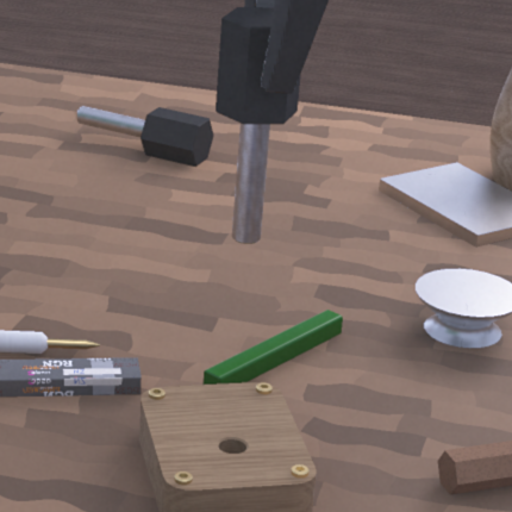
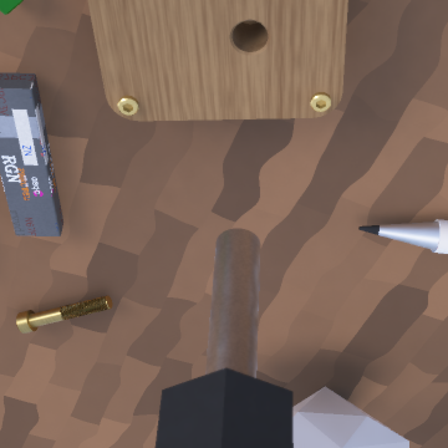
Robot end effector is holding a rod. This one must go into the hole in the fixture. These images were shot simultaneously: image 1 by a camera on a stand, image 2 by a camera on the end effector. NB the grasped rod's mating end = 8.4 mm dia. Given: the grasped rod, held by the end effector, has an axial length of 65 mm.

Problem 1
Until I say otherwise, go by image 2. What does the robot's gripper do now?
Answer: Shift the rod 2 mm right. Then push it straight in.
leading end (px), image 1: x=245, y=239
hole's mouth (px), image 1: x=232, y=445
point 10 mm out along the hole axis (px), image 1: x=234, y=417
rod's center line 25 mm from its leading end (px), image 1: x=252, y=157
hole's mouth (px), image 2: x=250, y=37
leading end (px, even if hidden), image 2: x=238, y=241
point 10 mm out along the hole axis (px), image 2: x=249, y=61
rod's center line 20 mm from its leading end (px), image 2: x=233, y=323
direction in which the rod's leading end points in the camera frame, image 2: [0.02, -0.74, 0.67]
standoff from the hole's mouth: 69 mm
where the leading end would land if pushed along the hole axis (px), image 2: x=243, y=38
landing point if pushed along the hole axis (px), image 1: x=231, y=442
